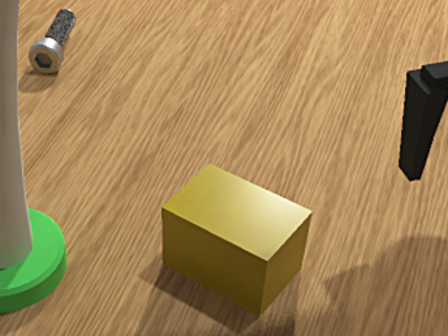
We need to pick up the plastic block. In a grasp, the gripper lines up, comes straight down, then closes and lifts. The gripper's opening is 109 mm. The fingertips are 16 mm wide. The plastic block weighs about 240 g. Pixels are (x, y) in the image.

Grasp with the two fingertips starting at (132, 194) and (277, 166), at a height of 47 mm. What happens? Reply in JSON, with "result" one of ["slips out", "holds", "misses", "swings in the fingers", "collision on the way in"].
{"result": "slips out"}
